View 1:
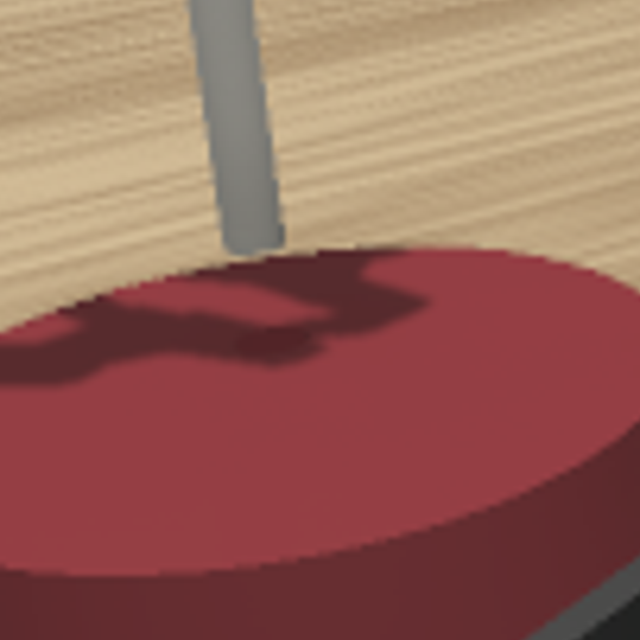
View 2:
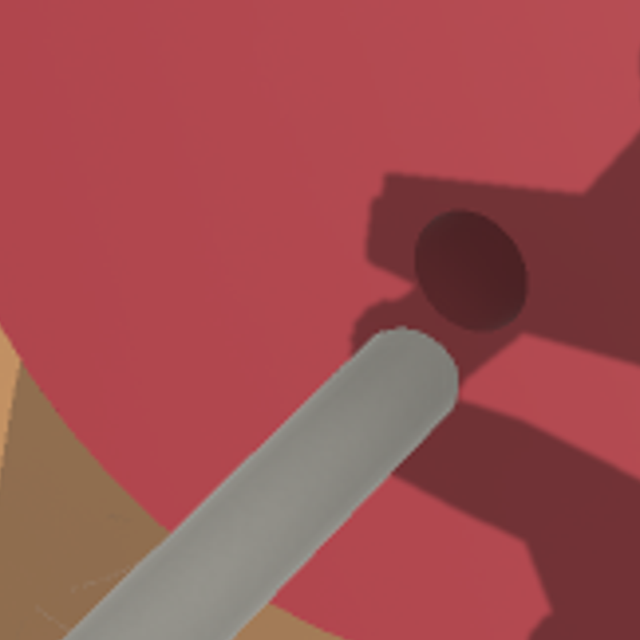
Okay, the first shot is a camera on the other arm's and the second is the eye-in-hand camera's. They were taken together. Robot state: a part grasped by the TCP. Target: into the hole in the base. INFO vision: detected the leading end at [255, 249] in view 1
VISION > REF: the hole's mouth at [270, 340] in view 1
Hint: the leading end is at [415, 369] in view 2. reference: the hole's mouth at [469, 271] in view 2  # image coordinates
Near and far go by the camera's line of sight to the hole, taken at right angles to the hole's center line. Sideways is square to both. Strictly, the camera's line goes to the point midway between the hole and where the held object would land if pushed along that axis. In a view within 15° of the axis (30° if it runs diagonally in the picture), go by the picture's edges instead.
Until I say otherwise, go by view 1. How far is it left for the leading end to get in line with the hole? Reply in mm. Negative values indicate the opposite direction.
0.4
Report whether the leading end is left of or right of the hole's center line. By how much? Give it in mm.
Right, 0.4 mm
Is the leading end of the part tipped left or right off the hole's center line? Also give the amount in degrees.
Left, 4°
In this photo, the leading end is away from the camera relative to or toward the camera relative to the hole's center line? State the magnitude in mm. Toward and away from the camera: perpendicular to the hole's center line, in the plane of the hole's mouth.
Away, 4.3 mm
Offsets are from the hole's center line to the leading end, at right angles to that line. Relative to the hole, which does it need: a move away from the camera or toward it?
toward
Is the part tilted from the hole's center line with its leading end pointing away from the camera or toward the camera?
Toward
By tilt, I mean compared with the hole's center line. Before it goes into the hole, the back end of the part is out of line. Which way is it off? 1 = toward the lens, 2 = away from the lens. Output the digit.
2
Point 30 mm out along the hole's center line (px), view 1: [228, 135]
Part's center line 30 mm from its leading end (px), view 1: [224, 32]
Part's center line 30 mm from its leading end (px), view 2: [204, 582]
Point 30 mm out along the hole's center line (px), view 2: [248, 413]
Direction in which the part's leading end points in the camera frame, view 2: [0.64, -0.56, 0.52]
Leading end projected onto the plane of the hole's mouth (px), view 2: [499, 313]
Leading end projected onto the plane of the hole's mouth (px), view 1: [271, 329]
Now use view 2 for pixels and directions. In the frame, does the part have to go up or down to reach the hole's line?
It has to go up in the frame.
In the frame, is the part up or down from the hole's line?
It's down from the line in the frame.
